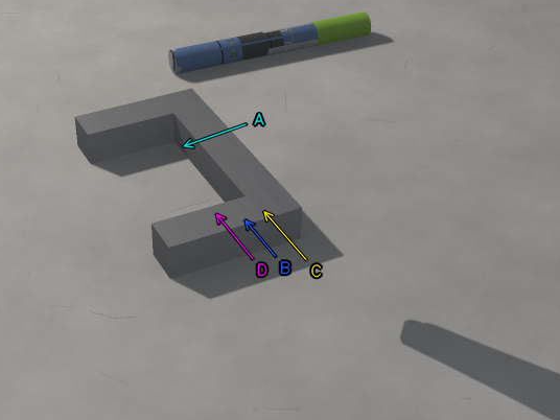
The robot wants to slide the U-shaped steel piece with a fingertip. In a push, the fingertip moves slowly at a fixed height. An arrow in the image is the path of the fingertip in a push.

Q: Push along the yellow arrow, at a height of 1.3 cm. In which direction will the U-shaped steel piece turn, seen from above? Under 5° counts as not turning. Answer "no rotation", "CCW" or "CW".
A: no rotation
